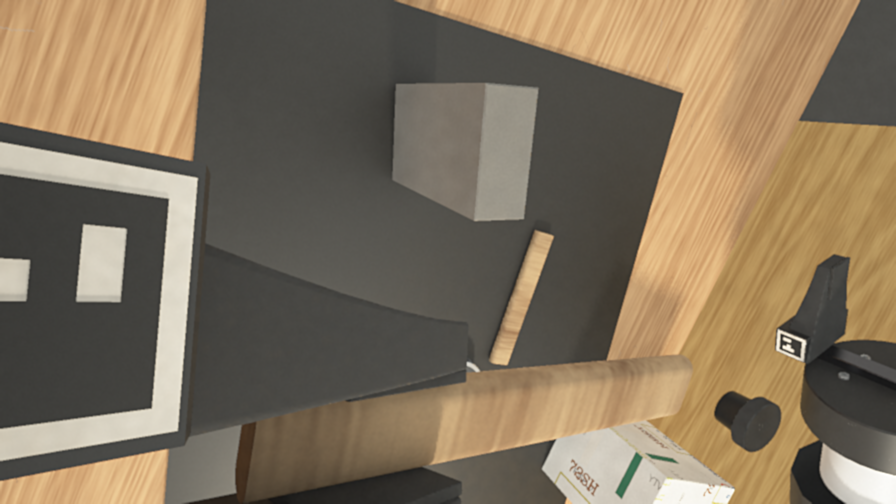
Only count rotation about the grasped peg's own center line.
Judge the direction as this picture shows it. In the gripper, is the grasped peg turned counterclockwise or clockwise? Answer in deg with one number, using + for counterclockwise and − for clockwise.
-19

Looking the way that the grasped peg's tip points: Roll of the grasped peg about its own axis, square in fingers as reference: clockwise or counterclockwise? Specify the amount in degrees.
Clockwise, 19°

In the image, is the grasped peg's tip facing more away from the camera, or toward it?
Away

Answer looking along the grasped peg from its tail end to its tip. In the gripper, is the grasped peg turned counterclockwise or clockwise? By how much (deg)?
Clockwise, 19°
